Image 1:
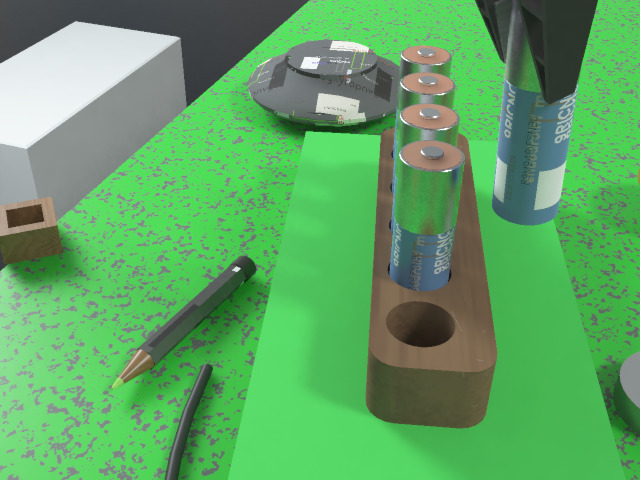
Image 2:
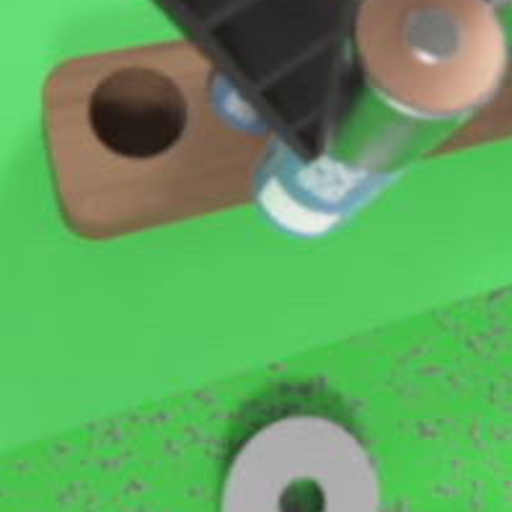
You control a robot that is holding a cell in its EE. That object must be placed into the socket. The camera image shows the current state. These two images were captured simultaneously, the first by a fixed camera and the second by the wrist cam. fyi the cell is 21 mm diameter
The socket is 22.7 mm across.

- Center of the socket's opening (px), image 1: [420, 323]
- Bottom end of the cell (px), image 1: [524, 207]
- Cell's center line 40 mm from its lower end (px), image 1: [539, 94]
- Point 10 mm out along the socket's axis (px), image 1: [423, 299]
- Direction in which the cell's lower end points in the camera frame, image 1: [0.05, 0.80, 0.60]
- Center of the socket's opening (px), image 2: [138, 112]
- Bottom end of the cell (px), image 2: [302, 186]
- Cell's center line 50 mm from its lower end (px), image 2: [380, 96]
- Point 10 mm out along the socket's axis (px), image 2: [142, 98]
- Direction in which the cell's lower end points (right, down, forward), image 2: [-0.25, 0.38, 0.89]
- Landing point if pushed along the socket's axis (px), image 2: [264, 216]
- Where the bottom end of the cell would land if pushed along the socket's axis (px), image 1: [509, 286]

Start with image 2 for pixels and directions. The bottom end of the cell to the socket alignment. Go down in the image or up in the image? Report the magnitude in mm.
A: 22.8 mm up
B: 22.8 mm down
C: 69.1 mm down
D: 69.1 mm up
A

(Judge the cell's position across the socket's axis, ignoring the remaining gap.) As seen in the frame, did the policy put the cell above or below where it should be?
Below

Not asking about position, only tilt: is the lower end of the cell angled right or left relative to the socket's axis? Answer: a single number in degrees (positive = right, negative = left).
3

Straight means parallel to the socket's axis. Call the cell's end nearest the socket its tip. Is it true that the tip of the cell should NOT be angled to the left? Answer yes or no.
no

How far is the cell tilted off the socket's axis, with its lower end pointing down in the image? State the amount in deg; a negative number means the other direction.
3
